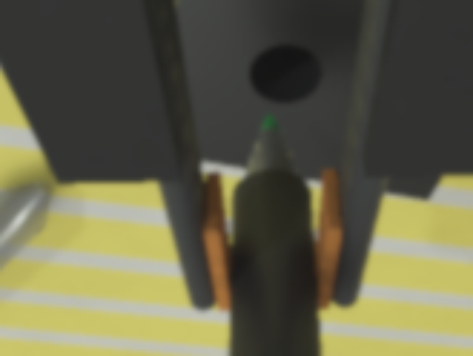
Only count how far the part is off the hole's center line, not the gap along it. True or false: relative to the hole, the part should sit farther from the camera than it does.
False
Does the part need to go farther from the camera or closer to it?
Closer to the camera, by 1.4 mm.
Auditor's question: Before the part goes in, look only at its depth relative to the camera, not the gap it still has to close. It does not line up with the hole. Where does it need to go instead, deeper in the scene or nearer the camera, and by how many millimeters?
Nearer the camera, 1.4 mm
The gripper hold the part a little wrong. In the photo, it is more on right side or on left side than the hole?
Left side
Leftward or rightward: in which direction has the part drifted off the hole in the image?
Leftward
